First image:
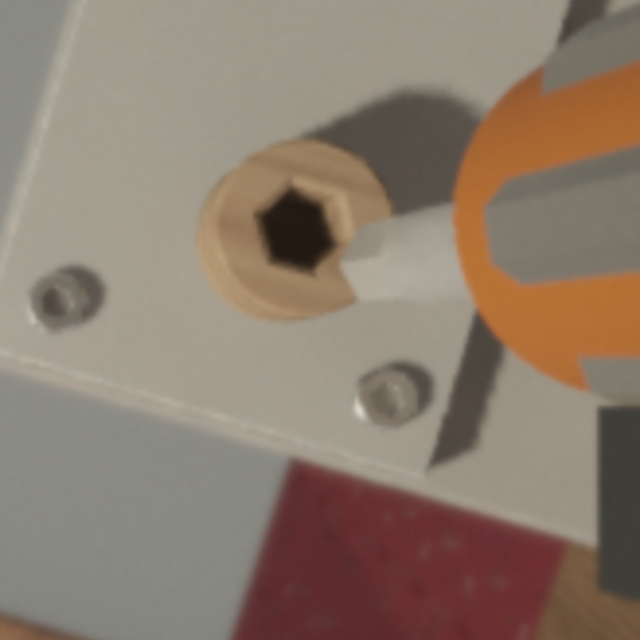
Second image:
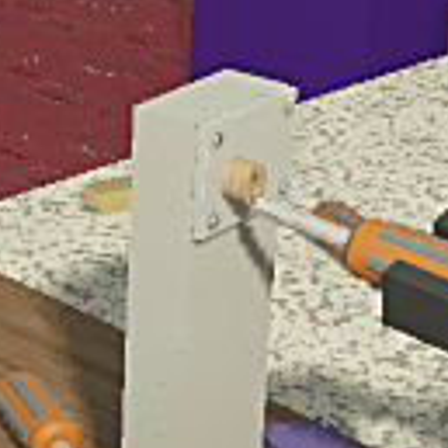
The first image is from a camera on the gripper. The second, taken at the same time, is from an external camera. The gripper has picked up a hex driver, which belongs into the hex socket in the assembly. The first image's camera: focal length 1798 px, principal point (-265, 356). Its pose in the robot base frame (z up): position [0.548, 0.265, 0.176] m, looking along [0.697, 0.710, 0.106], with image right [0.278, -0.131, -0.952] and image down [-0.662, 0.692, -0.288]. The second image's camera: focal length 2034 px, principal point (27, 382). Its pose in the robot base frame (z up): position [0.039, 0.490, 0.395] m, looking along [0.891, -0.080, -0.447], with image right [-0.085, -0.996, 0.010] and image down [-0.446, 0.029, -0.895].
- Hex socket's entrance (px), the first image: (304, 227)
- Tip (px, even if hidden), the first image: (380, 264)
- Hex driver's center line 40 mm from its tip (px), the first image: (620, 221)
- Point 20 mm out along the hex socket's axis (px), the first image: (364, 198)
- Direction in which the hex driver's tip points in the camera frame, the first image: [0.01, 0.01, 1.00]
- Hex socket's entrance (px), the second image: (255, 184)
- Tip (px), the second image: (258, 205)
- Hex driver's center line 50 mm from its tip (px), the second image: (386, 255)
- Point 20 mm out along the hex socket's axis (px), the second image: (305, 199)
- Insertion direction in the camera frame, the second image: [-0.77, -0.29, 0.57]
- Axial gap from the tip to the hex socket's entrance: 3 mm
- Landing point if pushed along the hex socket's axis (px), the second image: (251, 203)
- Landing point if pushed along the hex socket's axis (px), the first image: (371, 266)
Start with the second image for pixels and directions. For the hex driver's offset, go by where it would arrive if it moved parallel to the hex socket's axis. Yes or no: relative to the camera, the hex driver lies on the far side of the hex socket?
Yes
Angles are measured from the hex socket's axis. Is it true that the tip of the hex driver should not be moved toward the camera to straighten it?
Yes
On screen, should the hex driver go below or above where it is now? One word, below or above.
above
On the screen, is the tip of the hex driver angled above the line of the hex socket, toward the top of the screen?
Yes
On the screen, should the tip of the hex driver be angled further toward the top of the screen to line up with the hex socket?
No
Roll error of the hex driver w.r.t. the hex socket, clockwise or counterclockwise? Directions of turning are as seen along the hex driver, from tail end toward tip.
Counterclockwise
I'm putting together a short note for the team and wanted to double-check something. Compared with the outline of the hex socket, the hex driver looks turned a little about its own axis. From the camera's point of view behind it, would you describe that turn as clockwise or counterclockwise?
Counterclockwise
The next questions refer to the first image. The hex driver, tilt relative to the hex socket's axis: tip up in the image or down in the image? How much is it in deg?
Up, 1.2°
